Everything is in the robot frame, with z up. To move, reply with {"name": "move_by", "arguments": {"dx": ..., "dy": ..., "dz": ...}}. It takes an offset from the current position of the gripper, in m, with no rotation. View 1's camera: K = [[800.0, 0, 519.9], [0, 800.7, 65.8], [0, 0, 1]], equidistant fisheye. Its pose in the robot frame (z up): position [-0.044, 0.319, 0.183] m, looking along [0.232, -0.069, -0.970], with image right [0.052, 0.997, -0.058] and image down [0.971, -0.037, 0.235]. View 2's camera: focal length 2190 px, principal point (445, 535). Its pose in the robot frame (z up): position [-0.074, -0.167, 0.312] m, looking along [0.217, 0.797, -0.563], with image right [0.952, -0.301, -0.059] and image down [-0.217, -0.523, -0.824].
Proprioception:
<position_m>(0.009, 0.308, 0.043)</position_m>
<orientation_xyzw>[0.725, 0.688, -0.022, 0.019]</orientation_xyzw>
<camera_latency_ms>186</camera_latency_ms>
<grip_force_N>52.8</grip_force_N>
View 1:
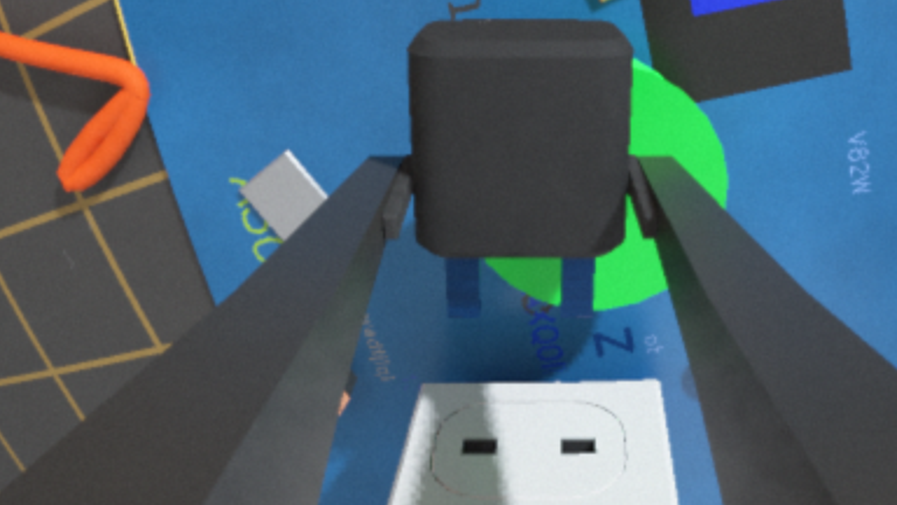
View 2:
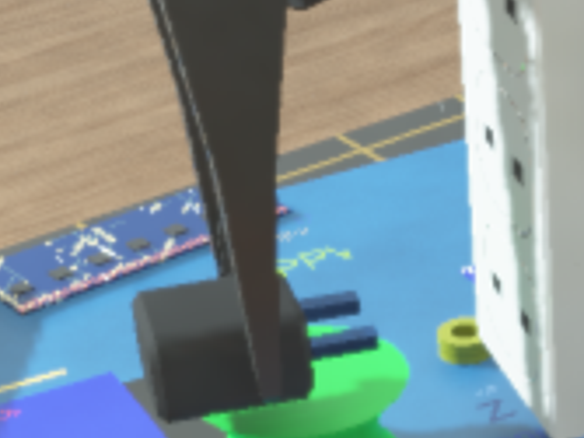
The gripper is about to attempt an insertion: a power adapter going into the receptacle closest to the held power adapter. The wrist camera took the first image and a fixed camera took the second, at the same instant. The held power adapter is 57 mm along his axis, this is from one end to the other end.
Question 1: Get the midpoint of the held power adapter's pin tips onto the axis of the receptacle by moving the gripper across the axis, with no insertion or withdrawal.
{"name": "move_by", "arguments": {"dx": 0.000, "dy": 0.000, "dz": -0.004}}

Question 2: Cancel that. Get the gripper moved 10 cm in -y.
{"name": "move_by", "arguments": {"dx": 0.000, "dy": -0.100, "dz": 0.000}}
